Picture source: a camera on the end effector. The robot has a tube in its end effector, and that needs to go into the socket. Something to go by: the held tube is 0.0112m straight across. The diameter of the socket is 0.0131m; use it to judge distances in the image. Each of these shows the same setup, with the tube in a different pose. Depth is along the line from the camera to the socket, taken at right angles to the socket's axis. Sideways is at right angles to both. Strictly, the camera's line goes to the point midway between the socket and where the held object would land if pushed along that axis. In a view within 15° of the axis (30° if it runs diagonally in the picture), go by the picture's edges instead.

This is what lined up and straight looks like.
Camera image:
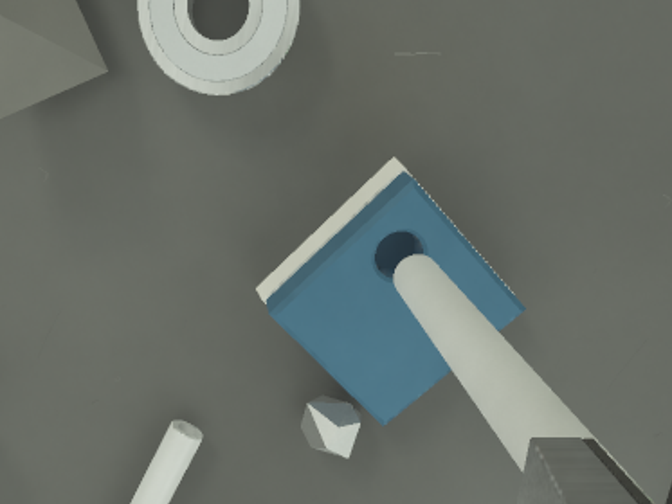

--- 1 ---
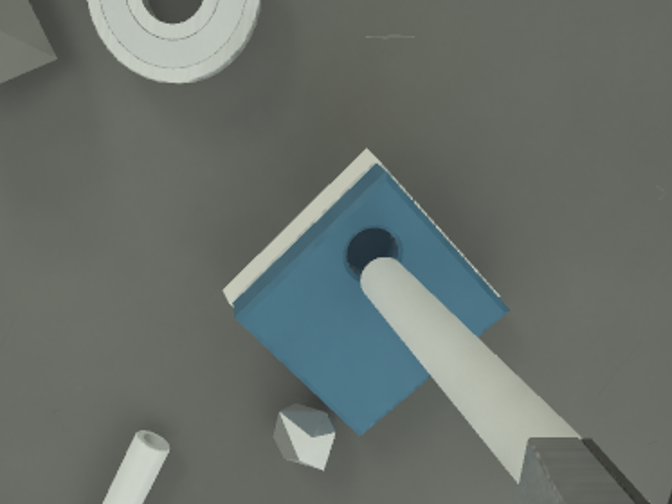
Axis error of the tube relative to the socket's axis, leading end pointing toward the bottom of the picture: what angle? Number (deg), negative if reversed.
0
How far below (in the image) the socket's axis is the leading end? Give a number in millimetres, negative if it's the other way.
5.0
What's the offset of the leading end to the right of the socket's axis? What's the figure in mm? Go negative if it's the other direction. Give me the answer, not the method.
2.1
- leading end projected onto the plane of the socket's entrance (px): (379, 274)

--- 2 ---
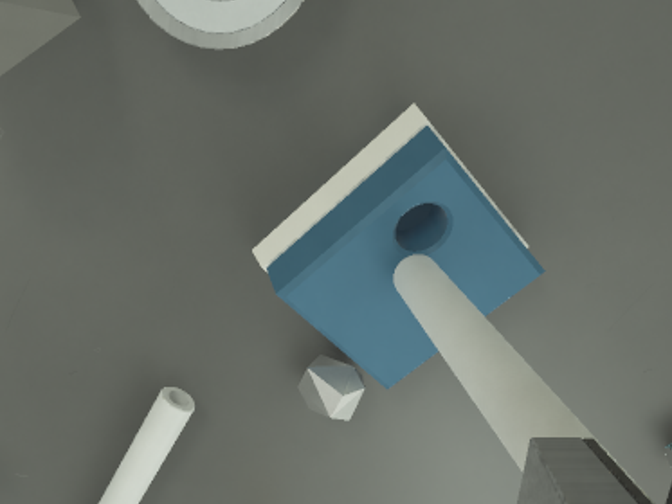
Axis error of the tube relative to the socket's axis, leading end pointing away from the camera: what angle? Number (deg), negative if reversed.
18
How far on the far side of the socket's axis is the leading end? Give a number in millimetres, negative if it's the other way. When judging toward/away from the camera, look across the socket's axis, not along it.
8.9
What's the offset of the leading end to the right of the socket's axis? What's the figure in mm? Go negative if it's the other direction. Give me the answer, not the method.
-7.2
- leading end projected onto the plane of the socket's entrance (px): (412, 270)

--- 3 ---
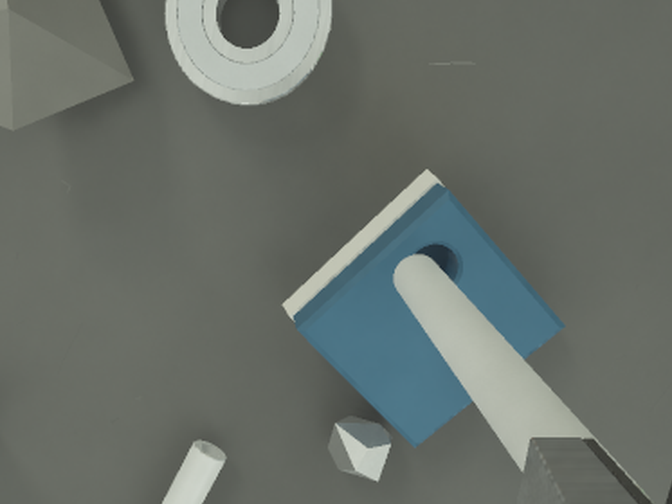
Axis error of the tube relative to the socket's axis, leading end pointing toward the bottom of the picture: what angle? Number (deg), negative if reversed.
-2
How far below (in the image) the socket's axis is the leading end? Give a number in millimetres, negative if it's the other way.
-0.7
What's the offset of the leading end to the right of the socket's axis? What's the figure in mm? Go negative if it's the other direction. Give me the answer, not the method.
-6.7
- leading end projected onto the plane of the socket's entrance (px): (408, 267)

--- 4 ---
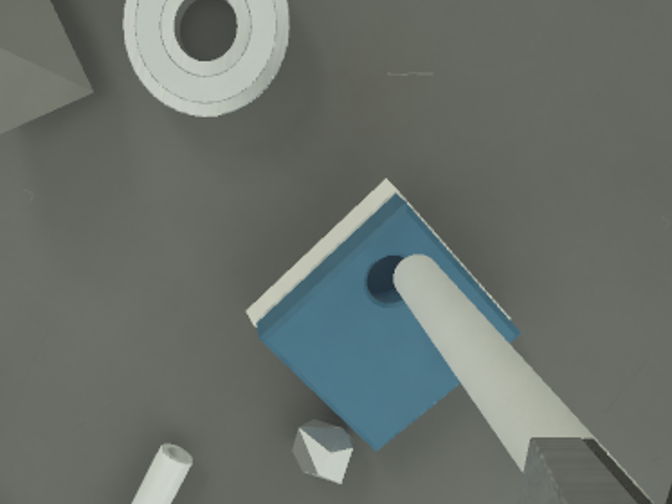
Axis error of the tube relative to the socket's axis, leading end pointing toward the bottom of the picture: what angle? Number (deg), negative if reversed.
0
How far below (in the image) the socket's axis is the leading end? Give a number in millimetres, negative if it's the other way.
-4.5
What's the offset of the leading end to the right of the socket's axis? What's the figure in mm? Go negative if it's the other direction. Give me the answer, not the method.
3.2
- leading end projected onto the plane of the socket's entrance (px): (406, 264)

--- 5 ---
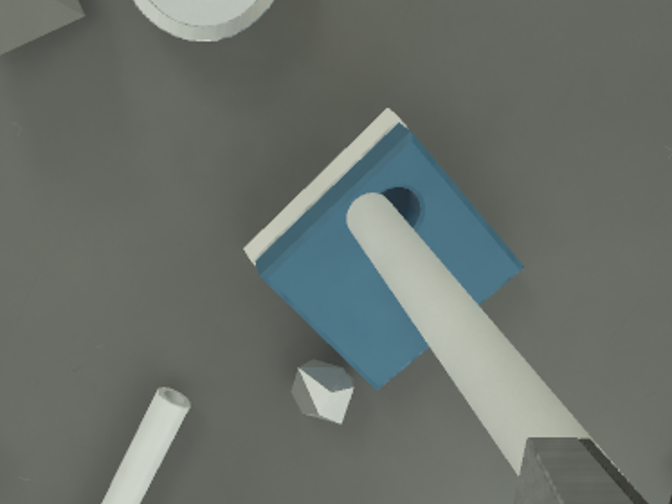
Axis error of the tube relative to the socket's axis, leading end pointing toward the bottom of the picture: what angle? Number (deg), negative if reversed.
-5
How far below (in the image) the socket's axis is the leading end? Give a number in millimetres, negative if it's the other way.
-3.7
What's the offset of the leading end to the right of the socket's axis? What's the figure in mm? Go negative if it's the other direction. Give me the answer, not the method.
-10.6
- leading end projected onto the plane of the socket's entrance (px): (356, 199)

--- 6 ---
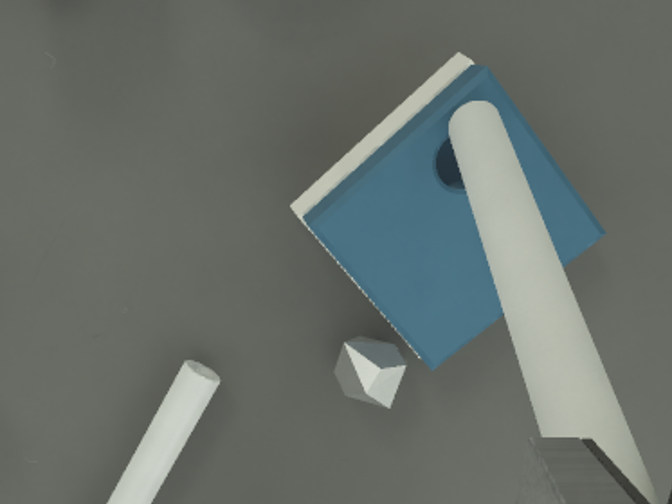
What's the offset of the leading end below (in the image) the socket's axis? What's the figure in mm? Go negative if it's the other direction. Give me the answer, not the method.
-7.6
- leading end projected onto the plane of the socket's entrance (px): (471, 124)

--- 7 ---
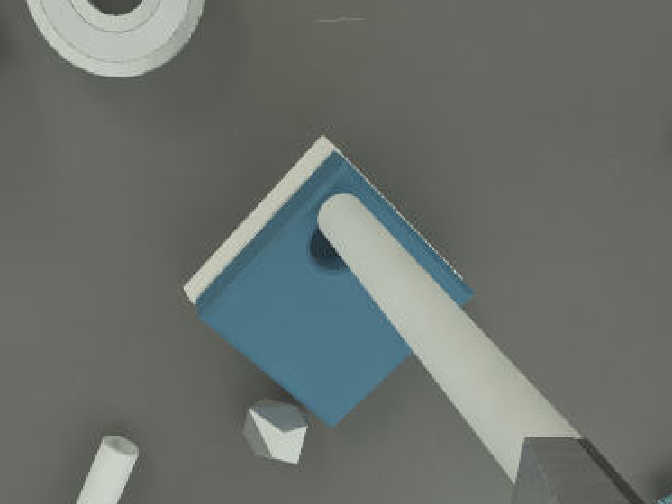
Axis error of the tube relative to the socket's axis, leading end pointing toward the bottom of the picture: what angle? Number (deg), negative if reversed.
-6
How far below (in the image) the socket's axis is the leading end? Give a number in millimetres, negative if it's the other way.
-7.9
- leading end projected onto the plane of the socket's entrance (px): (338, 213)
